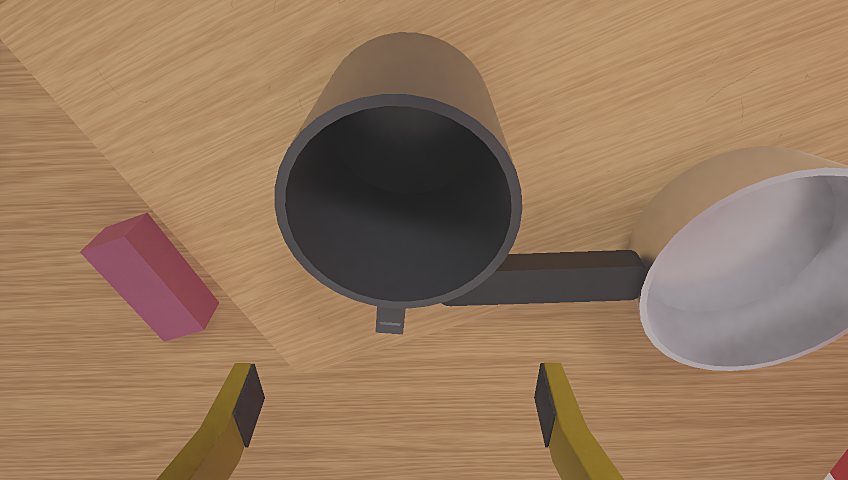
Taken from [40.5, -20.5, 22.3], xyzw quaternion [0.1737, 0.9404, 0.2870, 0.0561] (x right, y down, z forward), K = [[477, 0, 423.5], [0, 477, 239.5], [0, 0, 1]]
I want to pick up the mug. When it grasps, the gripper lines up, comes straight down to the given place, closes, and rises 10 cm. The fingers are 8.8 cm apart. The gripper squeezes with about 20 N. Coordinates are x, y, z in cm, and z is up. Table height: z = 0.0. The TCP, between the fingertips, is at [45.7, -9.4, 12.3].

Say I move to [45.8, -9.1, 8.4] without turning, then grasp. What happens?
A finger catches its edge, and pushes it aside.

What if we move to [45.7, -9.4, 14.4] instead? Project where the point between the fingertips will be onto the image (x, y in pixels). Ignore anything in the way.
[394, 441]
